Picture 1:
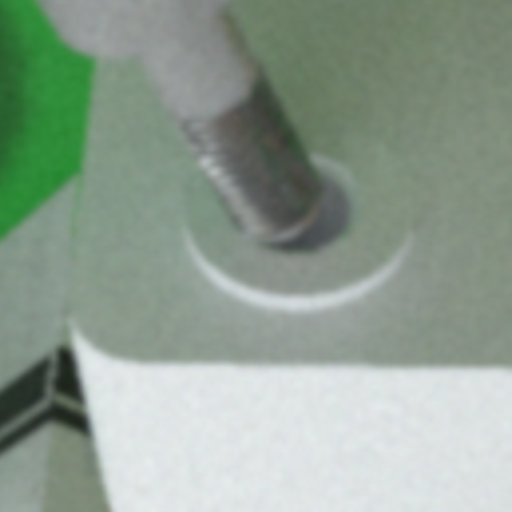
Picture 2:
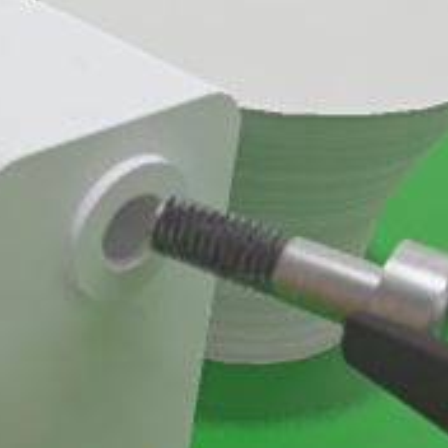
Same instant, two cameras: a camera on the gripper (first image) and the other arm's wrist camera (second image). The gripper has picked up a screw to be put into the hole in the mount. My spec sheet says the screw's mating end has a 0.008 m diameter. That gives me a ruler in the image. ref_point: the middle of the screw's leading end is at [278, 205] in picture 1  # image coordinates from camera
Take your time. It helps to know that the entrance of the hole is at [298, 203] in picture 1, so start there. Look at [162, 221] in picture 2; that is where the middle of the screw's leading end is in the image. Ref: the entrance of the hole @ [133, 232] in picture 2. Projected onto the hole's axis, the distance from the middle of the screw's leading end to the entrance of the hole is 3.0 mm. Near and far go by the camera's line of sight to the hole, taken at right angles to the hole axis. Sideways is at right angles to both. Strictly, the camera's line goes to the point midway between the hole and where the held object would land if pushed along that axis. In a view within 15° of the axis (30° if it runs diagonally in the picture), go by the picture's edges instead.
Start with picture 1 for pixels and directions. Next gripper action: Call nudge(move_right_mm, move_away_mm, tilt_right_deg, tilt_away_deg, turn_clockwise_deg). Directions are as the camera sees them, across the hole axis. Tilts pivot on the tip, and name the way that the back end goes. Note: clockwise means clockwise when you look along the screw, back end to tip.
nudge(1.6, 2.6, 19, -1, 0)
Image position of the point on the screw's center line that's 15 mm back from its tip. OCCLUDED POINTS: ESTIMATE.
[212, 84]
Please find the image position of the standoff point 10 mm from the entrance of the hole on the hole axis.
[298, 123]
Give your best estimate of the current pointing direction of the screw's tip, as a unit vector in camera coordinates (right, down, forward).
[0.42, 0.51, 0.75]
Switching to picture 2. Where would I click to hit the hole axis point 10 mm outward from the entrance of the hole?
[193, 270]
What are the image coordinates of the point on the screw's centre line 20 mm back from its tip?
[324, 282]
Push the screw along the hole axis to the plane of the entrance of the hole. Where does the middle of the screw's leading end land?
[145, 210]
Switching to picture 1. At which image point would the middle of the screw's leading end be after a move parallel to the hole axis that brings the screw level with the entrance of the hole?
[279, 228]
